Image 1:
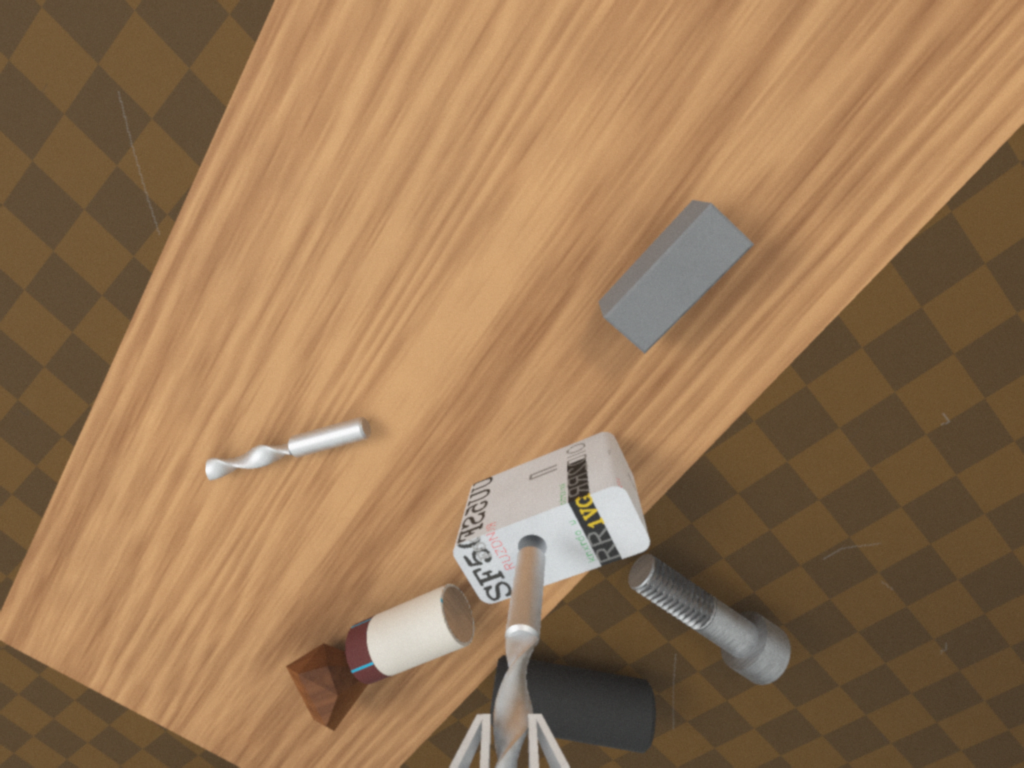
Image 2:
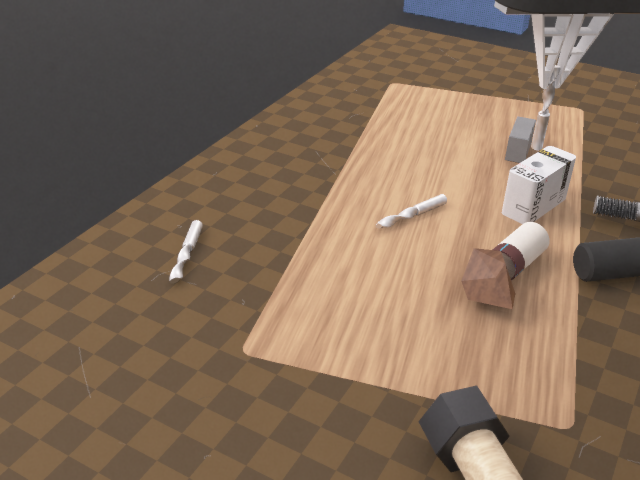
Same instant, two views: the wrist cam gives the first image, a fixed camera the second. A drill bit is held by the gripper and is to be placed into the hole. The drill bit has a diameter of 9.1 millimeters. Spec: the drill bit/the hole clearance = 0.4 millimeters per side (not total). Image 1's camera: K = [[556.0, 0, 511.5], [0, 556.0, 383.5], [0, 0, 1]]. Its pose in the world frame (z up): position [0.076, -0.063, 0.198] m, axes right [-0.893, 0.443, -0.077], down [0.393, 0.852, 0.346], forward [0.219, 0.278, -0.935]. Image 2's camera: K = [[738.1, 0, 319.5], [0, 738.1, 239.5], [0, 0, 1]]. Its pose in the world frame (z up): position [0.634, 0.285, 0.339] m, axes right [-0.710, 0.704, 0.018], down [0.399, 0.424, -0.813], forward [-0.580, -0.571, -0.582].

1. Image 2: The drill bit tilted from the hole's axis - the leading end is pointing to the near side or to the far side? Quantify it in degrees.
4 deg to the far side

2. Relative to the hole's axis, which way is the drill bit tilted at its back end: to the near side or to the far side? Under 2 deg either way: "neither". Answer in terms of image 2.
near side

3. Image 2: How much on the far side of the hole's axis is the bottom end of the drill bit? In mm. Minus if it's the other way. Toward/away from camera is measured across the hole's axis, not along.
4.5

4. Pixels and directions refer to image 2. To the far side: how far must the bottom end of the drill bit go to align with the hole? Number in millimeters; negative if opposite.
-4.5
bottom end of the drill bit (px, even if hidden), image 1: [531, 556]
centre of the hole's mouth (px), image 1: [532, 546]
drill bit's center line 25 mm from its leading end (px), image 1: [524, 618]
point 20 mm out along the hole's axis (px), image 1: [529, 587]
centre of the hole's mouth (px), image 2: [537, 164]
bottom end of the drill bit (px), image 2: [536, 147]
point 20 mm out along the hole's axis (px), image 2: [541, 142]
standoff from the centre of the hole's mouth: 12.2 mm
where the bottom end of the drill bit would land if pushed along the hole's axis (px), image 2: [533, 161]
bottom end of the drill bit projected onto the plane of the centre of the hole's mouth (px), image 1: [533, 533]
